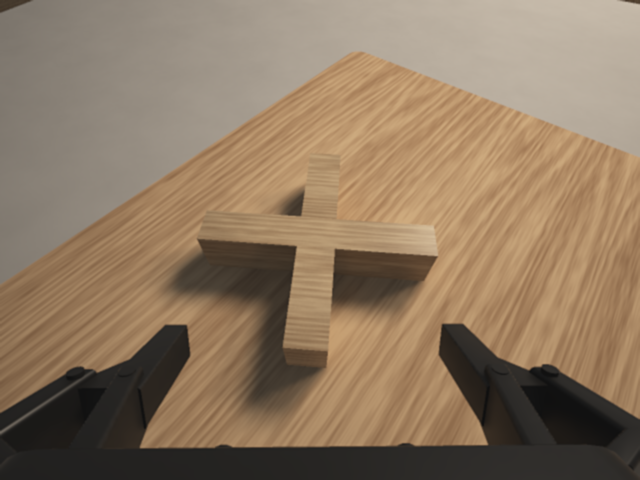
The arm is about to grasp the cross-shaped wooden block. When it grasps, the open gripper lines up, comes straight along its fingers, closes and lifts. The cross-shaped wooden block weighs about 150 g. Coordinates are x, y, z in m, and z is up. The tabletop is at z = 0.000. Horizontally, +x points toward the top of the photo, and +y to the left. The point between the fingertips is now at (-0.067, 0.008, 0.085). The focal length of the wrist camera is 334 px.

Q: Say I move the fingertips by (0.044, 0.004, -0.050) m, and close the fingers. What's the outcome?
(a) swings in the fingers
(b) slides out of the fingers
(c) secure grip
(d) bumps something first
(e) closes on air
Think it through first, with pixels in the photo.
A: Open fingertips: (225, 295) and (393, 295)
Their height above the table: 0.035 m
Way in: clear.
The fingers overlap it by 0.008 m from their tips.
Width at the pads: 0.025 m
Once gripped, the pads press on it about 5° from head-on.
Weight: about 150 g
Center of mass: (317, 246)
The pads can hold that.
Answer: c

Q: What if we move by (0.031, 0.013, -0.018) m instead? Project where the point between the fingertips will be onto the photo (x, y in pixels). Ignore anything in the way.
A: (288, 290)

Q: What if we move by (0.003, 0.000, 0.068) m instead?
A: (315, 235)

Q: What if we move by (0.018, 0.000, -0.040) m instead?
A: (315, 330)

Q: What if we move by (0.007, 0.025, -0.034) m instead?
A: (264, 349)
